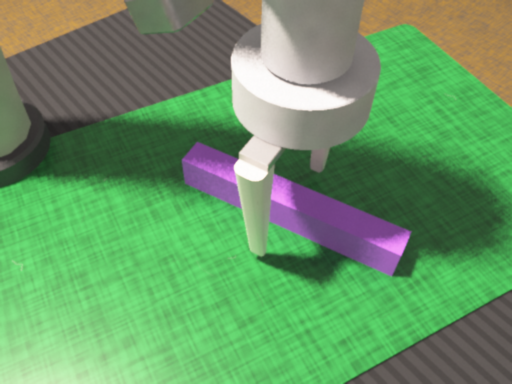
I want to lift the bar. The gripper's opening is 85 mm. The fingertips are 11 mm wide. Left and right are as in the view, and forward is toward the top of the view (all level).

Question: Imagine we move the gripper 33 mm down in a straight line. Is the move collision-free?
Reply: No
